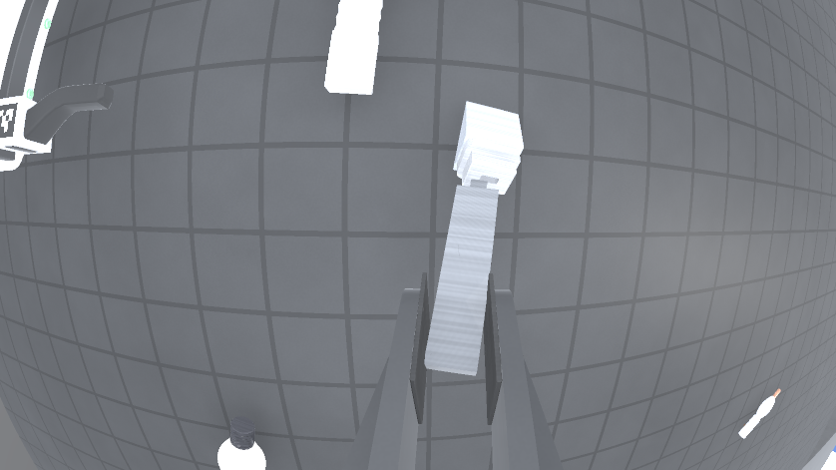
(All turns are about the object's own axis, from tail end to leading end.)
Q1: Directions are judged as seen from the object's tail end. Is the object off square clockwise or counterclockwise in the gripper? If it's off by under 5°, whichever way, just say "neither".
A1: neither
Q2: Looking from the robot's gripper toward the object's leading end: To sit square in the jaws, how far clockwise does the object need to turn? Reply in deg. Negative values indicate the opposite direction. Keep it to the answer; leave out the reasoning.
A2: 0
